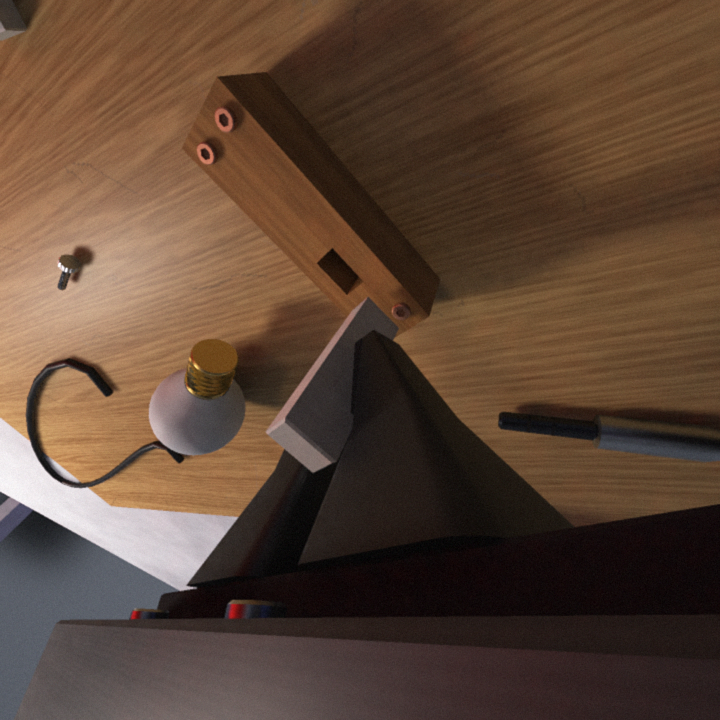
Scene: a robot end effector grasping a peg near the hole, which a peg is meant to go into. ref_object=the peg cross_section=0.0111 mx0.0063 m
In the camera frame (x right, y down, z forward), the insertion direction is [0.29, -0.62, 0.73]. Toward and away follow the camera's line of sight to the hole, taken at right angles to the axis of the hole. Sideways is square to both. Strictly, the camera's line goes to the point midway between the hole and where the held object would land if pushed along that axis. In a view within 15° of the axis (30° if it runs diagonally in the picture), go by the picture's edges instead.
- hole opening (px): (339, 272)
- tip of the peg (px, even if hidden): (375, 318)
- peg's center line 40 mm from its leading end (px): (310, 429)
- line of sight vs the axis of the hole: 33°
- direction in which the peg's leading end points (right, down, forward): [0.31, -0.56, 0.77]
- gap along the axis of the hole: 5 mm
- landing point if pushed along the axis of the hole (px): (380, 308)
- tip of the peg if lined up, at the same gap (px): (333, 281)
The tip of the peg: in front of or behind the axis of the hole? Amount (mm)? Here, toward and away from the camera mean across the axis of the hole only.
behind, 3 mm
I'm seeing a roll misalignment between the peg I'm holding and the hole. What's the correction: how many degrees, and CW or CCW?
4° CW
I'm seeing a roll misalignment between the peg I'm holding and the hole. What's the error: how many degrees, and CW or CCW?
4° CCW
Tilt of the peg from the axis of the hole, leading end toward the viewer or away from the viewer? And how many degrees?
away, 3°
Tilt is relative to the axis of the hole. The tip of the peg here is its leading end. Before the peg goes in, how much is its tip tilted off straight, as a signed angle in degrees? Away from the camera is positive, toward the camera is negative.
+3°
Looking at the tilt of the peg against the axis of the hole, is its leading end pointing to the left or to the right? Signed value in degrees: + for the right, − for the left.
3
